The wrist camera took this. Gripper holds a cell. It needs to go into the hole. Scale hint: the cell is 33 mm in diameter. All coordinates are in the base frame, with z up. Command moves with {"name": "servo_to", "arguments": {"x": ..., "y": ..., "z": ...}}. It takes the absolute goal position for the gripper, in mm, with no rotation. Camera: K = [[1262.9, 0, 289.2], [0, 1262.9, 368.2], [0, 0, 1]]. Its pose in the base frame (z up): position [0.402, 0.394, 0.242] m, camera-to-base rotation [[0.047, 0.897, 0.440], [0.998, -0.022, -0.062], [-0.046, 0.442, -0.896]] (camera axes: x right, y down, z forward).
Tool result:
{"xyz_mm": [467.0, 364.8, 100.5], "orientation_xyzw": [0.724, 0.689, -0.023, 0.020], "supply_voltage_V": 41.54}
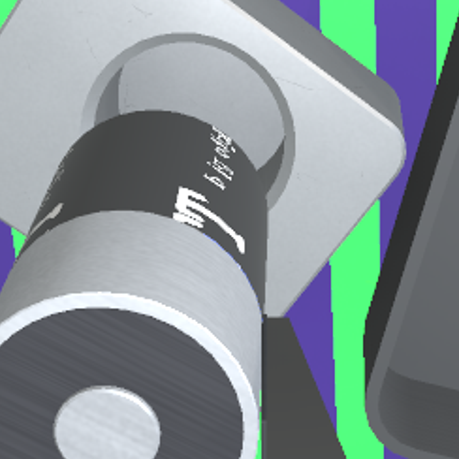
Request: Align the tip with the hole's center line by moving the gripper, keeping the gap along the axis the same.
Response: {"name": "servo_to", "arguments": {"x": 465.2, "y": 365.4, "z": 100.5}}
